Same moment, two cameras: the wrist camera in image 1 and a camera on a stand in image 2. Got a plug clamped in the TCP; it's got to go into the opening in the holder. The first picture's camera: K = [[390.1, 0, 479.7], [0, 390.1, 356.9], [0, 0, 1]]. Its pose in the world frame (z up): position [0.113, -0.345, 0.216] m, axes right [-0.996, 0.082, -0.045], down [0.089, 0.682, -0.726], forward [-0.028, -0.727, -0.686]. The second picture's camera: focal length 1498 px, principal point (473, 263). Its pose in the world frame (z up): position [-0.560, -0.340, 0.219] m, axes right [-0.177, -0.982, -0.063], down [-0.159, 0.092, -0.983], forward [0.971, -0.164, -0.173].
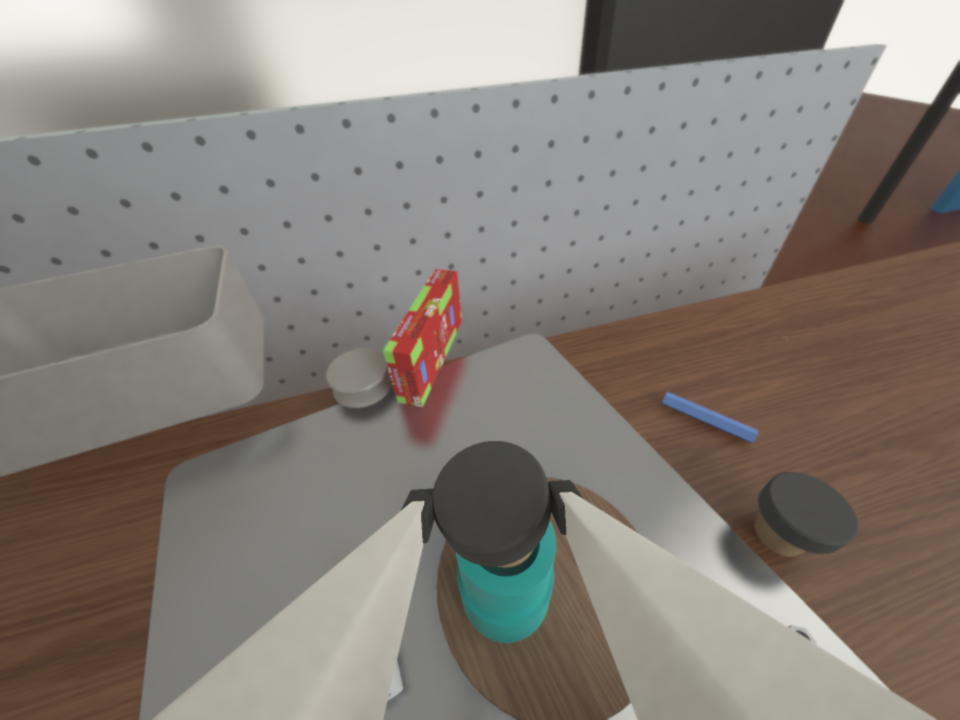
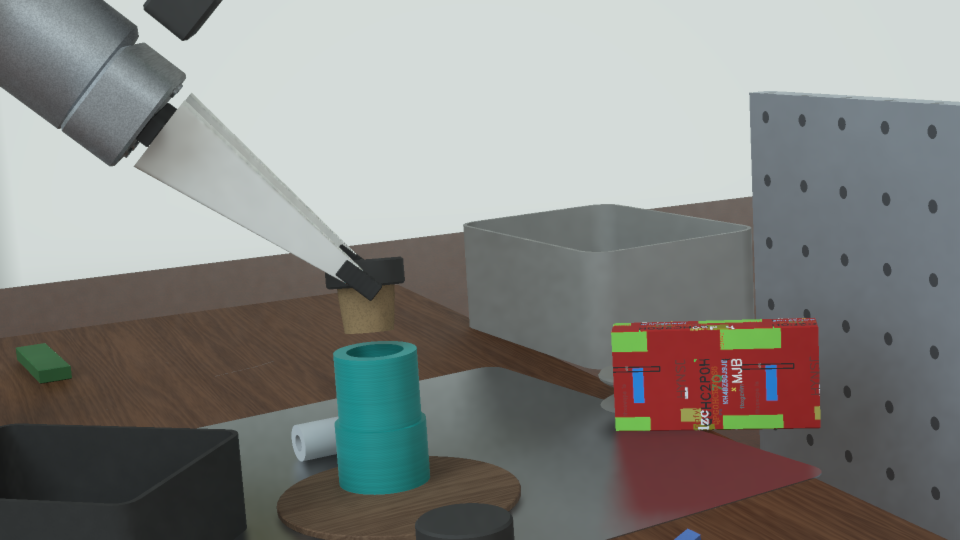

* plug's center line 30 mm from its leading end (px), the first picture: (489, 494)
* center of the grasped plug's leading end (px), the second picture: (369, 331)
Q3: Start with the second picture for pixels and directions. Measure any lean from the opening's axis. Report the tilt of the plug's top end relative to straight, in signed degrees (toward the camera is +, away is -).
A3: -9.3°
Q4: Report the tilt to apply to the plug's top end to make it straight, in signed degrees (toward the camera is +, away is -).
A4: +9.3°
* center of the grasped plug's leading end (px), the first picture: (505, 533)
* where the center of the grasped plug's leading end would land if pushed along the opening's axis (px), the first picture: (505, 543)
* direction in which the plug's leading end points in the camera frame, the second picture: [0.08, 1.00, 0.01]
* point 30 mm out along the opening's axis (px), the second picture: (370, 286)
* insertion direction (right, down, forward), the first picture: [0.05, 0.73, 0.69]
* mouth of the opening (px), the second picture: (374, 350)
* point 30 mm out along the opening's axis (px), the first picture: (504, 501)
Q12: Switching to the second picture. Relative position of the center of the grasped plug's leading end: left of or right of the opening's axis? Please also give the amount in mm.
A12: left, 1.8 mm
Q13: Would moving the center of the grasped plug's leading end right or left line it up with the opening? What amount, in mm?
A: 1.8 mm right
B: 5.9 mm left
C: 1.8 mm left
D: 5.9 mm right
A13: A
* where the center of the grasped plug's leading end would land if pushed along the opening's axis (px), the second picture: (370, 351)
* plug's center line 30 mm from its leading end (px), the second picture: (364, 265)
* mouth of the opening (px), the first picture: (504, 538)
